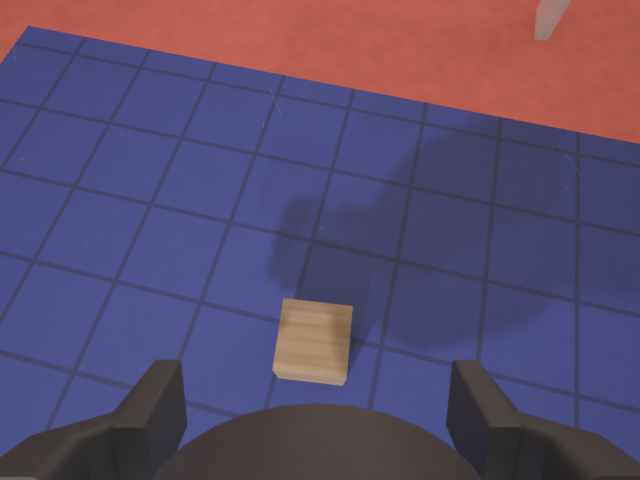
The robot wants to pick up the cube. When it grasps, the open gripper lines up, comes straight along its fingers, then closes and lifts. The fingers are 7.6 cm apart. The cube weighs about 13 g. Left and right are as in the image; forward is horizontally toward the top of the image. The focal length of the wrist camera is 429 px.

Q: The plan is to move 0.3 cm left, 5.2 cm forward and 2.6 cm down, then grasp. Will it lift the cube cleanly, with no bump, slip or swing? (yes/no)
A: no
